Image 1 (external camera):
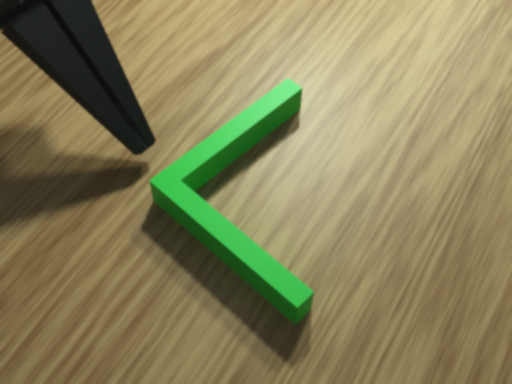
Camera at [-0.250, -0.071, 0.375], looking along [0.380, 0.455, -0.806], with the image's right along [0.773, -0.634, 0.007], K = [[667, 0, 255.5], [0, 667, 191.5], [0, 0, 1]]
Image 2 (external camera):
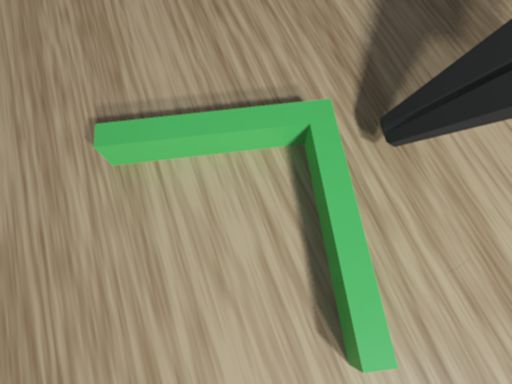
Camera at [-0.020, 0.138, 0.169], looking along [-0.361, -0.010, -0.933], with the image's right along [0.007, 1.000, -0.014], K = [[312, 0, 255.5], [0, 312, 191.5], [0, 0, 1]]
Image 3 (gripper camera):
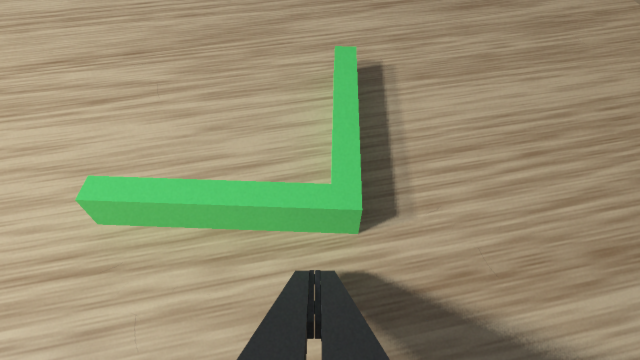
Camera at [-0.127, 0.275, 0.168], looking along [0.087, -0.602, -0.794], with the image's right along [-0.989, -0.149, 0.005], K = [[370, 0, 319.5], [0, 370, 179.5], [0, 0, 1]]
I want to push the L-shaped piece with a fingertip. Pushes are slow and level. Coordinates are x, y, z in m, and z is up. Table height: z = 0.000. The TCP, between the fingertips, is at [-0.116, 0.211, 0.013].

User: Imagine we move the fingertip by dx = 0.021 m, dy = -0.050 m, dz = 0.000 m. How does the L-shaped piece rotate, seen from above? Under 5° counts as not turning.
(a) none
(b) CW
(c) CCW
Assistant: a

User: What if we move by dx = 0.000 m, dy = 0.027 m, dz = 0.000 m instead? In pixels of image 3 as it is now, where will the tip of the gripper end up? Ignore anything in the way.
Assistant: [304, 341]
